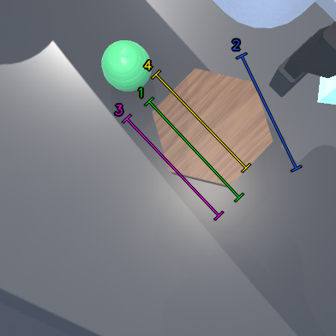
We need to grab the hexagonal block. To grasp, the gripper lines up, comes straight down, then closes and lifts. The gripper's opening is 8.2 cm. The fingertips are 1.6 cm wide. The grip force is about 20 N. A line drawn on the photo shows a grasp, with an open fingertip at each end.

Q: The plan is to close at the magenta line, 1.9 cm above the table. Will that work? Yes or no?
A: No
